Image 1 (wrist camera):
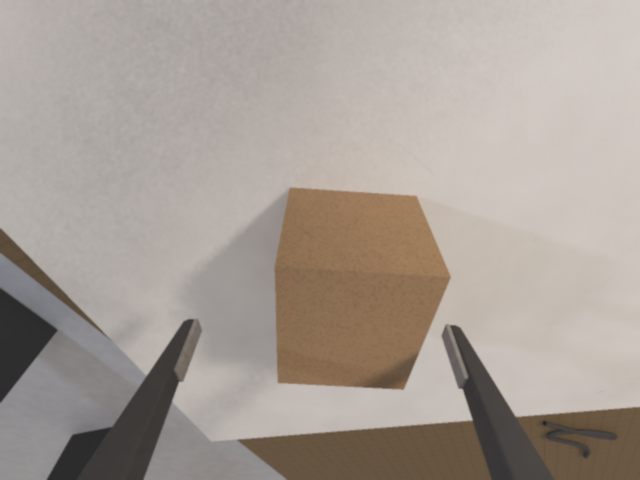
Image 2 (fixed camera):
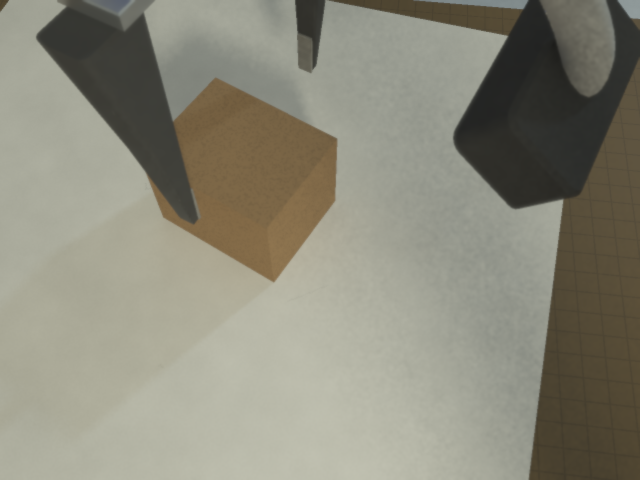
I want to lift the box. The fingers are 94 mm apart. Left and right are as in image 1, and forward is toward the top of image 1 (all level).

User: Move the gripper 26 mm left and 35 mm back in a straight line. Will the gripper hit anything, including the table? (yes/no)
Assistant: yes
